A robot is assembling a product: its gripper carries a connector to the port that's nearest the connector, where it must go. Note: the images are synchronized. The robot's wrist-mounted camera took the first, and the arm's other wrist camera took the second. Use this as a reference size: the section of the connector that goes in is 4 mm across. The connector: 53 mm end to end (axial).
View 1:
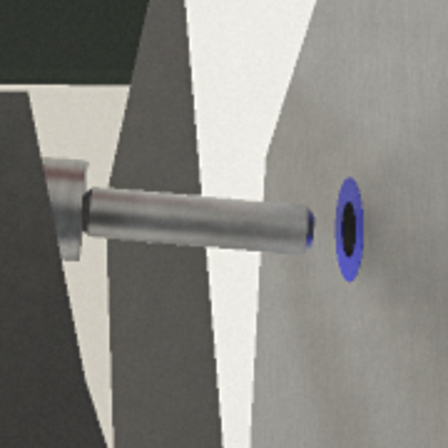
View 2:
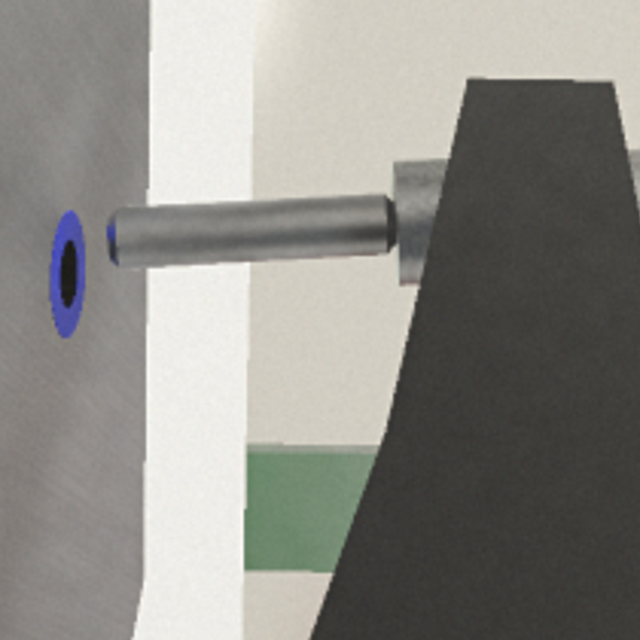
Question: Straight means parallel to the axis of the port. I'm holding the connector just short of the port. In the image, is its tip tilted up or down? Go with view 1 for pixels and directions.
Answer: Down
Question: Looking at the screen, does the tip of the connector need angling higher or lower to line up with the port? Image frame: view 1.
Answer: Higher
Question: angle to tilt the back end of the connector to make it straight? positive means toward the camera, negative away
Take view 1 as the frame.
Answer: +7°
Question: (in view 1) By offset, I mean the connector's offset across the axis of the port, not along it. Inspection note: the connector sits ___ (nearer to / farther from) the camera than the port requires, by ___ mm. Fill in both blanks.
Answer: Farther from, 2.4 mm
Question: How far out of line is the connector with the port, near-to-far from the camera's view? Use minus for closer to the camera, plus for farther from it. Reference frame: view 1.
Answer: +2.4 mm
